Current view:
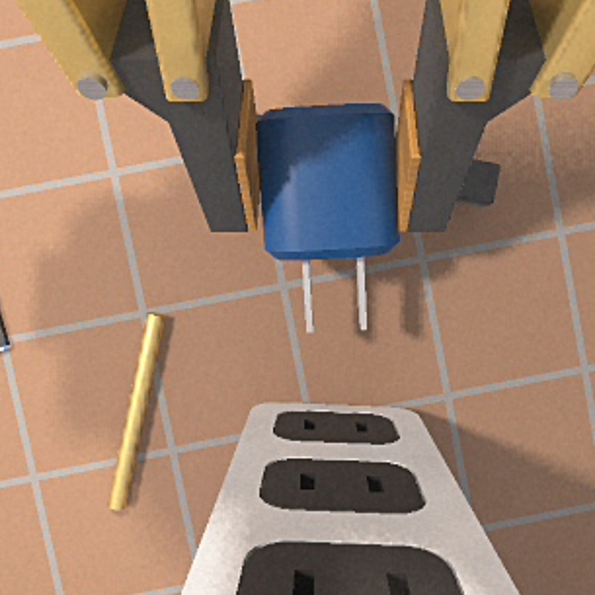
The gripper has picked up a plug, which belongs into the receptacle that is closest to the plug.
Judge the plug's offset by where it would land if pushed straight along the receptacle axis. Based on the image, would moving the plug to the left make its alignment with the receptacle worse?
Yes
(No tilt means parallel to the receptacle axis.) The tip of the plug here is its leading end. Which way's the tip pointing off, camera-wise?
Away from the camera.
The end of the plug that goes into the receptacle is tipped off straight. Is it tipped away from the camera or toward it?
away
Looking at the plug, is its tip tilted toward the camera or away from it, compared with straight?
away
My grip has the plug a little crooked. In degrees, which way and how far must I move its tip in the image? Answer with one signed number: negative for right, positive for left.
6°
